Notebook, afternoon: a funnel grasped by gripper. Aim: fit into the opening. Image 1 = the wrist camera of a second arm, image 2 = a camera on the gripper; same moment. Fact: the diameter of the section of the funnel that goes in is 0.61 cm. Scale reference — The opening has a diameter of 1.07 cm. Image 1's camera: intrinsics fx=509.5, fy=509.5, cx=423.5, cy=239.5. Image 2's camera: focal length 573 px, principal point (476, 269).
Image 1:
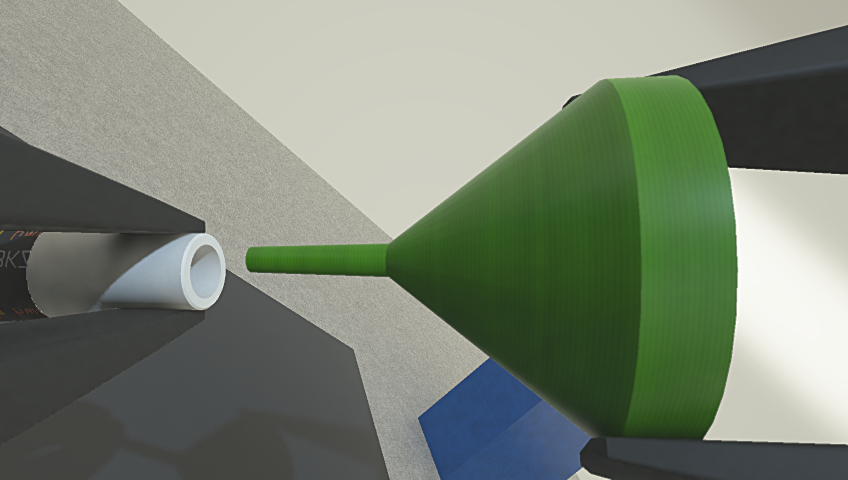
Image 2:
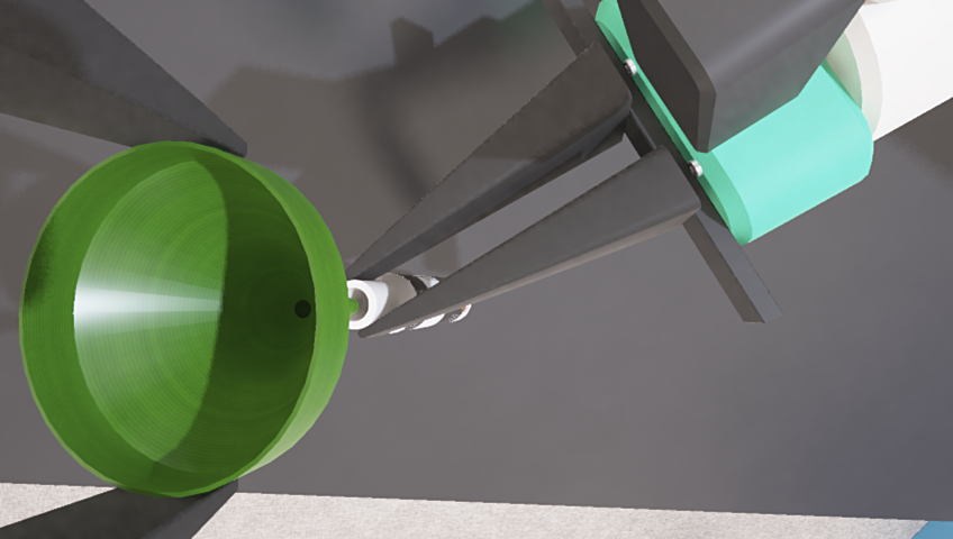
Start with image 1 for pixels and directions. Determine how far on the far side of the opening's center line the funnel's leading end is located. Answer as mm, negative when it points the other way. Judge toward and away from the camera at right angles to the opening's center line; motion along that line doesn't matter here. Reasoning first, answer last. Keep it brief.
Image 1: tip at (251, 259), opening at (206, 271)
Image 2: tip at (350, 306), opening at (353, 304)
Let g be the gap along the axis, d the offset away from image 1's camera, and s the offset downward in image 1
s ≈ -2.4 mm
In image 1 it looks 7.8 mm out along the axis: 0.85 g + 0.53 d + 0.01 s = 7.8
In image 2 it looks 0.7 mm out along the axis: 0.43 g + 0.82 d + 0.37 s = 0.7
Solving: g = 11.9 mm, d = -4.3 mm
Answer: -4.3
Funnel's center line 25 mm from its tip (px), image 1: (382, 260)
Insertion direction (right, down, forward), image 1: [-0.99, 0.00, 0.15]
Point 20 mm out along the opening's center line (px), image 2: (321, 306)
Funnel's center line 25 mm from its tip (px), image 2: (305, 308)
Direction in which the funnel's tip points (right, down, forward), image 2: [0.23, 0.04, 0.97]
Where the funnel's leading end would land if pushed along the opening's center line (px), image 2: (367, 305)
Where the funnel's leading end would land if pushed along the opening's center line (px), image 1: (194, 259)
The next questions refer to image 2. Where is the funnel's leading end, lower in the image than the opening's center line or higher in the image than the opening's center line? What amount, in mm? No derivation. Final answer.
0.5 mm lower
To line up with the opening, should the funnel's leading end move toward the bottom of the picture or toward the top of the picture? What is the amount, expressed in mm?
0.5 mm up
